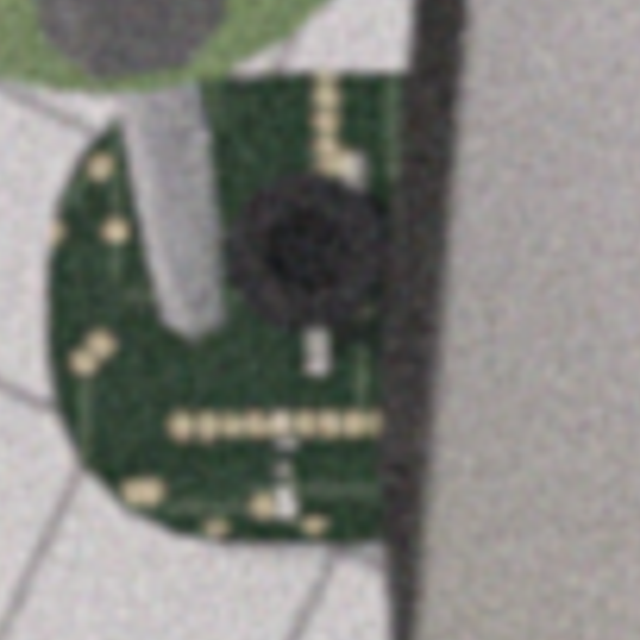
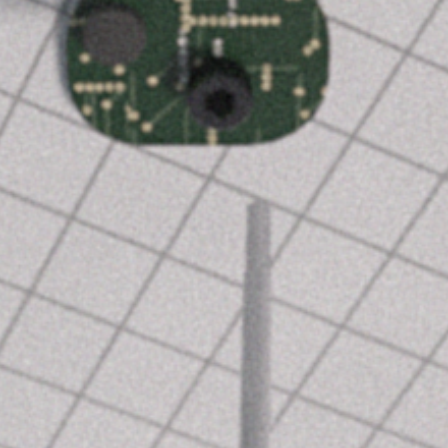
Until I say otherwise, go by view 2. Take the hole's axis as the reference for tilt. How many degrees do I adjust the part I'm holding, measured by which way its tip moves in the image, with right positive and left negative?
-3.6°

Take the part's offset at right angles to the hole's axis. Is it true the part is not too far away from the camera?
Yes

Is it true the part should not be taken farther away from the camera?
No

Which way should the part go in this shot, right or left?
It should go left.

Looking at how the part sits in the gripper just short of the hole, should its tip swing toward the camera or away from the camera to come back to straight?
Its tip should swing 13.9° away from the camera.

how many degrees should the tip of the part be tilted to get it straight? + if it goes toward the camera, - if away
-13.9°
